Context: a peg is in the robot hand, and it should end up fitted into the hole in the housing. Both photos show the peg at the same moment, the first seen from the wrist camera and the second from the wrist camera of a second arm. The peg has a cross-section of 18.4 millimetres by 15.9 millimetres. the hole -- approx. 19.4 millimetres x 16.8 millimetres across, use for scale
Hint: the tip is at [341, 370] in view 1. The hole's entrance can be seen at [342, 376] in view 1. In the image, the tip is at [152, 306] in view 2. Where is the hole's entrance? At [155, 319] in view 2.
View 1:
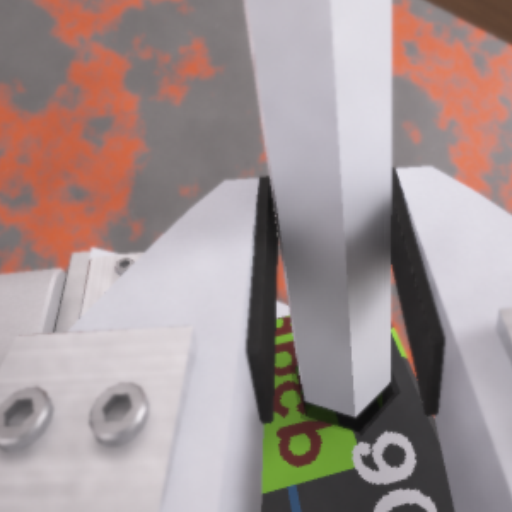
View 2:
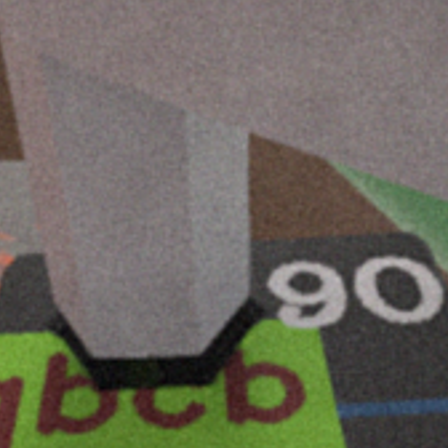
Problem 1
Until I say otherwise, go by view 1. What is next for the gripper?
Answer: Turn the peg 2° counterclockwise, as seen from its tail end. Then slide it straight in.

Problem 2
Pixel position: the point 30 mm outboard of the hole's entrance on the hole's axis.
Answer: [336, 266]

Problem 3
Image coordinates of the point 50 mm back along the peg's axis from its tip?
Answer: [325, 158]

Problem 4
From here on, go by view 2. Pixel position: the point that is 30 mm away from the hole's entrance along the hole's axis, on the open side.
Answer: [122, 5]

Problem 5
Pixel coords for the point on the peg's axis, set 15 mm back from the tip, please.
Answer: [137, 168]

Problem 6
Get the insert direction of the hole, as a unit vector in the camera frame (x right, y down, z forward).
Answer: [0.06, 0.79, 0.61]

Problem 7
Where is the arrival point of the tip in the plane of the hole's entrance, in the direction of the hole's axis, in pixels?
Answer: [153, 319]

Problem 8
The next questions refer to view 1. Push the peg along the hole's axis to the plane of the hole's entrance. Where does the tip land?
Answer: [342, 375]

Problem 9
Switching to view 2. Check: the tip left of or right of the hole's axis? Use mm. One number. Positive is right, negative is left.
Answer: -0.2

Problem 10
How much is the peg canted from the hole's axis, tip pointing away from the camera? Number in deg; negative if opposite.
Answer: 1

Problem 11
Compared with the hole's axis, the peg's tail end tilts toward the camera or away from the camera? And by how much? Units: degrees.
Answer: Toward, 1°
